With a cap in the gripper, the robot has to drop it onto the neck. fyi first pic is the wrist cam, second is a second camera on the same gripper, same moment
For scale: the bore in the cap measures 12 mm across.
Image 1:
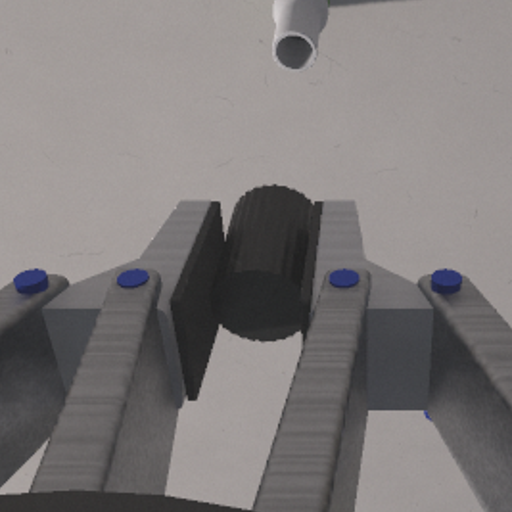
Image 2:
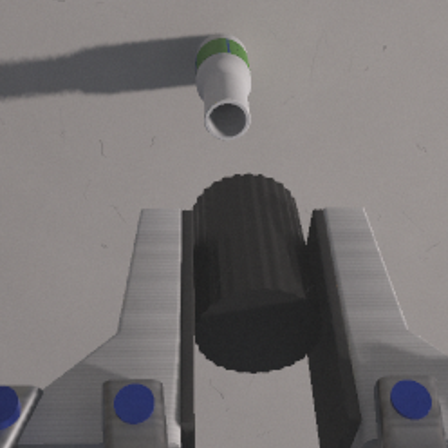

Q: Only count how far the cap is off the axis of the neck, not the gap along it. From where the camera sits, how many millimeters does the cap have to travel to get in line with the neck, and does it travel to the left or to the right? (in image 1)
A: 1.6 mm, to the left

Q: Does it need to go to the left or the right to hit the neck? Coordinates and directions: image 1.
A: left

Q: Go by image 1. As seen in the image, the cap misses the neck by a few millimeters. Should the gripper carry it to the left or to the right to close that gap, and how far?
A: To the left, 1.6 mm

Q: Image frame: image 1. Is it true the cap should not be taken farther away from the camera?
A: Yes

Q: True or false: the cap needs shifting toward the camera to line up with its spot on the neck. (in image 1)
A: True

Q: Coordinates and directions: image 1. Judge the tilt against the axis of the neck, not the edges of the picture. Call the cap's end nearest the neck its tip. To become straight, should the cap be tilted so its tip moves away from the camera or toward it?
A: It should be tilted so its tip moves toward the camera.

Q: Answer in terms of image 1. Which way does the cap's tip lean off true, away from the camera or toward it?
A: Away

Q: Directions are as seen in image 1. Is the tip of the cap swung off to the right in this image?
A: Yes.

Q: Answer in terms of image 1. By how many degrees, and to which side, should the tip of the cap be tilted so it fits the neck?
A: 2° to the left
